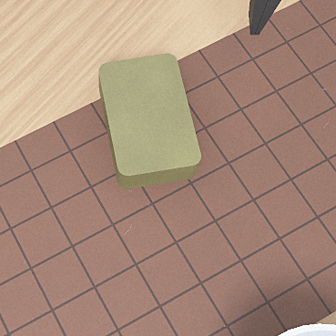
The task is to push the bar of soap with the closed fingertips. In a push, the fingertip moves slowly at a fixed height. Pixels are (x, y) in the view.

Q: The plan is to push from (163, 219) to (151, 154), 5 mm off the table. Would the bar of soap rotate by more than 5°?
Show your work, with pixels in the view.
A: In the view, it goes mostly up.
The center of mass is at (147, 120). Projected to the push's height, it's at (146, 124).
The push's line passes through the center of mass.
Pushing up, through the center of mass, slides it with almost no turn.
Answer: No.
